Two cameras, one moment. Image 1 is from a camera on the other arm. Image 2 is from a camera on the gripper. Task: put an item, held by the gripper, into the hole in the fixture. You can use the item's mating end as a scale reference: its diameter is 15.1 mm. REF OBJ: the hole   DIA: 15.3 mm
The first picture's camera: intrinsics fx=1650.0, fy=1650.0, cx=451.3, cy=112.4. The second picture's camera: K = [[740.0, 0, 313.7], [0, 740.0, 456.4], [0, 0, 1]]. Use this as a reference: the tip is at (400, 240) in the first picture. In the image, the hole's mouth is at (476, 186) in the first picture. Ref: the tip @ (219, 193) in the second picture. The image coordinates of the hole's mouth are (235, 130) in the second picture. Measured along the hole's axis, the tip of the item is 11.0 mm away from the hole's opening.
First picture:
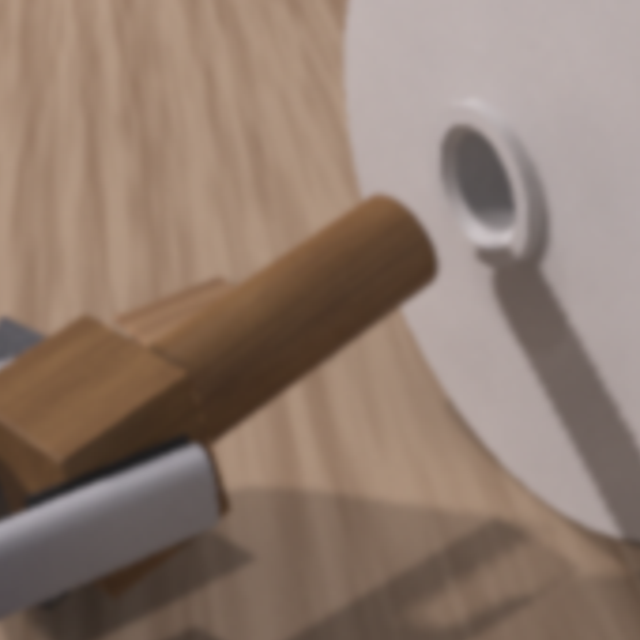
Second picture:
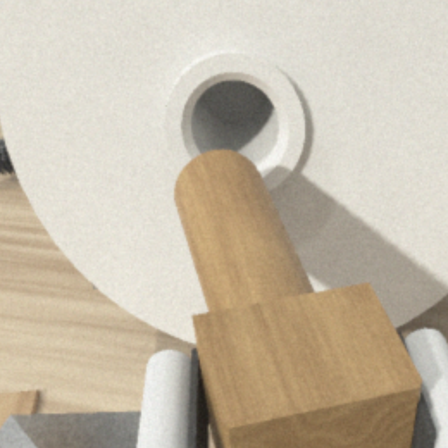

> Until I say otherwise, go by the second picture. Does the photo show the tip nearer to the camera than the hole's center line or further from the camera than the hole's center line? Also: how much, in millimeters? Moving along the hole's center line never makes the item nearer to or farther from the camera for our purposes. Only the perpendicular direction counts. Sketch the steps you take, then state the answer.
The second picture: tip at (219, 193), hole at (235, 130)
The first picture: tip at (400, 240), hole at (476, 186)
Let g be the gap along the axis, d the offset away from the second picture's camera, and s the offset to the right in the second picture
s ≈ -3.1 mm
In the second picture it looks 9.5 mm out along the axis: 0.3 g + 0.95 d + 0.03 s = 9.5
In the first picture it looks 12.6 mm out along the axis: 0.86 g + 0.29 d - 0.41 s = 12.6
Solving: g = 10.9 mm, d = 6.6 mm
Answer: 6.6 mm further
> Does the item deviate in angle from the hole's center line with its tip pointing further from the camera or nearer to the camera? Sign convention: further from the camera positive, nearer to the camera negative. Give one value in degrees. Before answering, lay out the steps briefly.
Tip at (219, 193)
50 mm back along its center line: (299, 402)
If it were straight, that would be at (220, 361)
The difference has a component of 48.9 px further from the camera
At about 6.8 px/mm, that's 48.9 / 6.8 = 7.2 mm
Its back end leans asin(7.2 / 50) = 8° that way, so its tip points nearer to the camera
Answer: -8
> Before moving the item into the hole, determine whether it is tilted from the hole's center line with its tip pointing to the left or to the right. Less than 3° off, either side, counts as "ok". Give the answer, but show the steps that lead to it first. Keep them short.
Tip at (219, 193)
50 mm back along its center line: (299, 402)
If it were straight, that would be at (220, 361)
The difference has a component of 79.0 px to the right
At about 8.31 px/mm, that's 79.0 / 8.31 = 9.5 mm
Its back end leans asin(9.5 / 50) = 11° that way, so its tip points to the left
Answer: Left
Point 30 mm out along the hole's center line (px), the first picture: (290, 251)
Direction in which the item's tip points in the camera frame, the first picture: [0.69, -0.45, 0.56]
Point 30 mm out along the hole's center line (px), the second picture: (239, 199)
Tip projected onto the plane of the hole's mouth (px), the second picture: (219, 169)
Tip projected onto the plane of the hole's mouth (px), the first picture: (464, 217)
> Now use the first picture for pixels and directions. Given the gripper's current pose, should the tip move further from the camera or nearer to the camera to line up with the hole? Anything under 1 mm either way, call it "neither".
Nearer
